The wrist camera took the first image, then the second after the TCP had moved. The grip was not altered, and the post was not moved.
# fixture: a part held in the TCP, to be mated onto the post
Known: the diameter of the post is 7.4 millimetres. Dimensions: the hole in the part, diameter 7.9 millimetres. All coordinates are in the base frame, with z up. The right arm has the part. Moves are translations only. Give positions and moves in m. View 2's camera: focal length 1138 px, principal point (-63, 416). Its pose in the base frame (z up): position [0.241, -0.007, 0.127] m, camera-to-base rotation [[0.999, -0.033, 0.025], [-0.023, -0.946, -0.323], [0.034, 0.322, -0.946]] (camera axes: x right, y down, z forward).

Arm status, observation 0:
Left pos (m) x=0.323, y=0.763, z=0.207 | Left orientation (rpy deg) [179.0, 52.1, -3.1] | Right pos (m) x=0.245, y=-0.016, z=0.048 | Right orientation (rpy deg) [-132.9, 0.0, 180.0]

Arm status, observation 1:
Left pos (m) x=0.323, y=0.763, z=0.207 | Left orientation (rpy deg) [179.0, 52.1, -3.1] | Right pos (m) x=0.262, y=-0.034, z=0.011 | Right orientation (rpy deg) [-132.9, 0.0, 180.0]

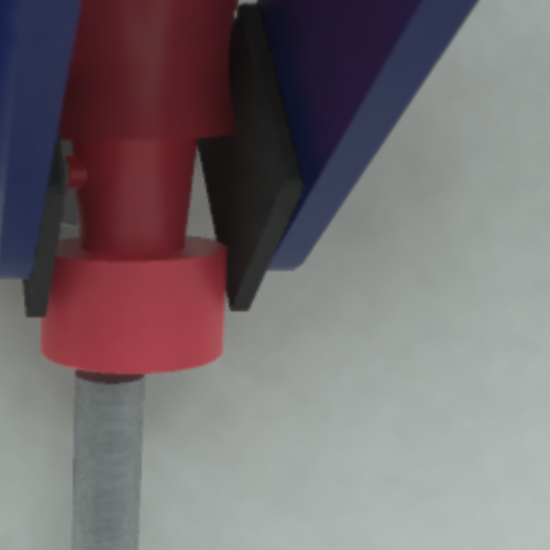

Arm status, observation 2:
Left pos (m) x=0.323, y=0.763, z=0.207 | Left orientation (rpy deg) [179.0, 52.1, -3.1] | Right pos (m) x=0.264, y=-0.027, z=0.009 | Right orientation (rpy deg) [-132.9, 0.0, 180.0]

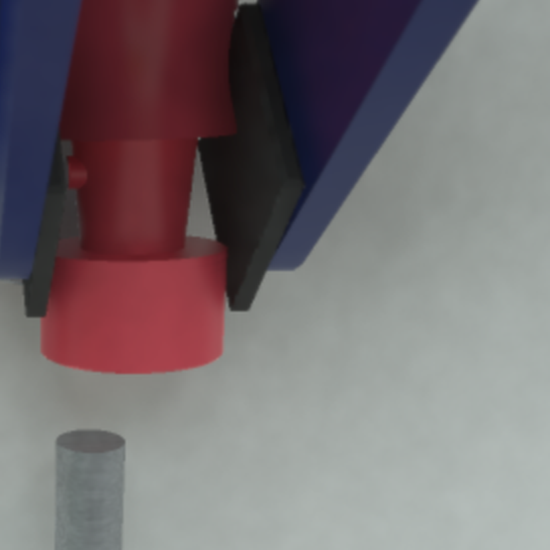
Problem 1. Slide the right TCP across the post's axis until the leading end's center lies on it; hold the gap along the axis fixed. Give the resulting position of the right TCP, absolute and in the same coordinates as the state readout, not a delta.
x=0.260, y=-0.027, z=0.009
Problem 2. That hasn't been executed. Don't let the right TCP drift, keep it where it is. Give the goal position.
x=0.264, y=-0.027, z=0.009
